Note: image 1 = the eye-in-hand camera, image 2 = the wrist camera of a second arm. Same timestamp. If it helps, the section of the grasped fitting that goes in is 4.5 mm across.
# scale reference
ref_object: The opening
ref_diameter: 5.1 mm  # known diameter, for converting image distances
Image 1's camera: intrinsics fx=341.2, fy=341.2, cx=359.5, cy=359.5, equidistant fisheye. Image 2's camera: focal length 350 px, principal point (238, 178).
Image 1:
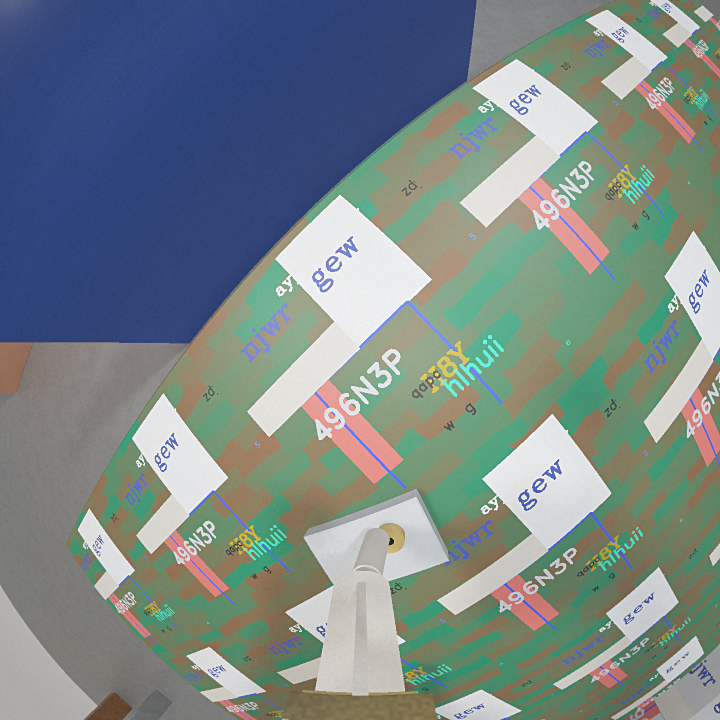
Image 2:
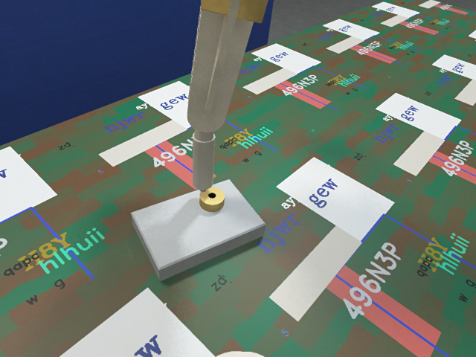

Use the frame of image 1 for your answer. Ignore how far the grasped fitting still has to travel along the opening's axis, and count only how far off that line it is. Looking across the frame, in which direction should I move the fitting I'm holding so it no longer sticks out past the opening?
To the right.

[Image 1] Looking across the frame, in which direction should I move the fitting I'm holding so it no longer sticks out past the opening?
To the right.

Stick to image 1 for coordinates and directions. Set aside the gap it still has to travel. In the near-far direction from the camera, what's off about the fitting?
It's too near the camera.

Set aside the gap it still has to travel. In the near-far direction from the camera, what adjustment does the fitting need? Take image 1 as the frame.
Move it farther from the camera.

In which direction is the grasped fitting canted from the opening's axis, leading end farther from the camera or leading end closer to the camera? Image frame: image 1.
farther

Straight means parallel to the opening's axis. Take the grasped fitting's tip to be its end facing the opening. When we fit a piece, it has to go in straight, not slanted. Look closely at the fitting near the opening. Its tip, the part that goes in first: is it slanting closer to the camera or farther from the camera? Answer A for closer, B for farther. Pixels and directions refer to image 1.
B
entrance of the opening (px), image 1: (389, 541)
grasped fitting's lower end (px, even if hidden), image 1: (378, 533)
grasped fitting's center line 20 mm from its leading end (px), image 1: (373, 552)
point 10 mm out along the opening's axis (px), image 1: (387, 551)
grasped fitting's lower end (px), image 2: (202, 189)
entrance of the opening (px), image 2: (212, 195)
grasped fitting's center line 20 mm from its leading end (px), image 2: (203, 165)
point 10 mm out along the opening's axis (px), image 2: (212, 184)
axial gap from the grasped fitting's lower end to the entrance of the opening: 0 mm
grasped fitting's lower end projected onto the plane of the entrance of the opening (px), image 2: (202, 190)
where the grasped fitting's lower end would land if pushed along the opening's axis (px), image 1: (378, 533)
